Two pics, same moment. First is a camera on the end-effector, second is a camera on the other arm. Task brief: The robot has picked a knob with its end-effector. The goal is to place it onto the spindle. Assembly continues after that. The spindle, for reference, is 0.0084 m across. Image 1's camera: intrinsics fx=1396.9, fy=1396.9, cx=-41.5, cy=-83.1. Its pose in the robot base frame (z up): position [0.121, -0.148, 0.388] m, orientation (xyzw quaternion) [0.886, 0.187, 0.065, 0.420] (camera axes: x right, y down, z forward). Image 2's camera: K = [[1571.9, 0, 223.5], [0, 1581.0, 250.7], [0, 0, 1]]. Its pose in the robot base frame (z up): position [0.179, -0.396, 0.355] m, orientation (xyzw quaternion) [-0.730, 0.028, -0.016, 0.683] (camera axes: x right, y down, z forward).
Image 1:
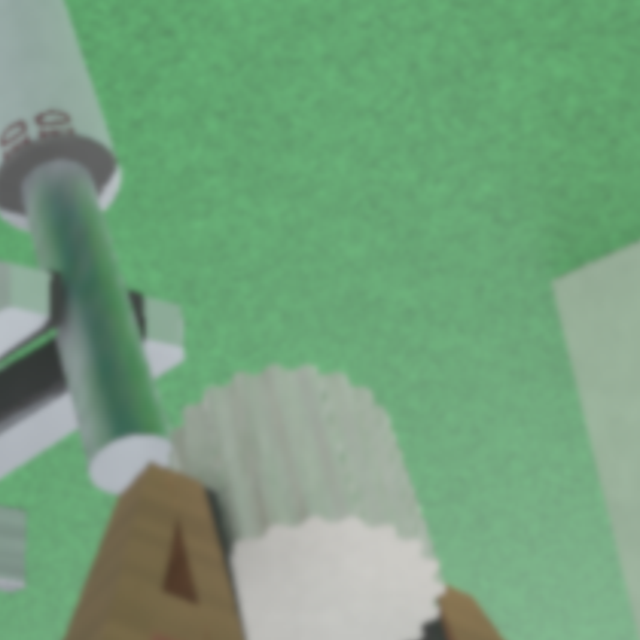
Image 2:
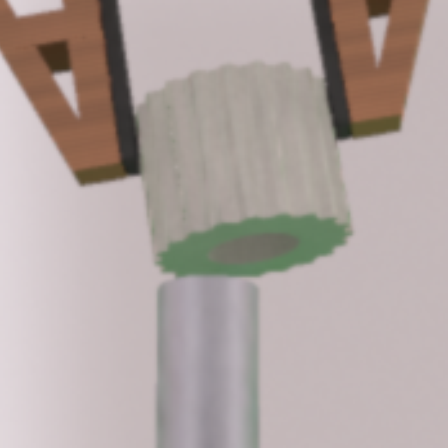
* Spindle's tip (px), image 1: [133, 464]
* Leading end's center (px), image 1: [278, 445]
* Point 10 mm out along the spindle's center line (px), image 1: [160, 562]
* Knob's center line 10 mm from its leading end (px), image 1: [304, 546]
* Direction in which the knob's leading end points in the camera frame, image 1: [0.00, -0.47, 0.88]
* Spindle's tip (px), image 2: [208, 289]
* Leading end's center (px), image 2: [253, 248]
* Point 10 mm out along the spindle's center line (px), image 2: [208, 175]
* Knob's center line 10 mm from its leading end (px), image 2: [237, 149]
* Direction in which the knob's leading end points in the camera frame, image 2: [0.15, 0.94, -0.30]
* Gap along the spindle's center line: 8.0 mm
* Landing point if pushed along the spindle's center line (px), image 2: [254, 332]
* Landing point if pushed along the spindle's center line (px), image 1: [250, 371]
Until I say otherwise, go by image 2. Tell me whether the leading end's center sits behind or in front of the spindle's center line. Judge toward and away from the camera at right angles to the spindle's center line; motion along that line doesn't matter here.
Behind
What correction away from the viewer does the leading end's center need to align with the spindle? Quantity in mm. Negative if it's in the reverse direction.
-14.6
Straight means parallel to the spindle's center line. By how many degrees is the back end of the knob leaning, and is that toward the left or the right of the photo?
9°, toward the left.
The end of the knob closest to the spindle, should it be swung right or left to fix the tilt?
It should be swung left.
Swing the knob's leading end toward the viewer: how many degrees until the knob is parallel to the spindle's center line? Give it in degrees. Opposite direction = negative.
0
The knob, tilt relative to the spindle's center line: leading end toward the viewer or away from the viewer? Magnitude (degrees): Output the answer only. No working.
0°
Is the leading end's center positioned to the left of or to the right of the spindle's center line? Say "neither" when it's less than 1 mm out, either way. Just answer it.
Right
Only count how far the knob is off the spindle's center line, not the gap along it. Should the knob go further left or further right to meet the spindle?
left
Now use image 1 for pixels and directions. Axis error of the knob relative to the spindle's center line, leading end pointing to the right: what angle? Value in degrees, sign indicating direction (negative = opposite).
6
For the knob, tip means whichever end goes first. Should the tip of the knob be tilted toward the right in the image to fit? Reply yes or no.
no
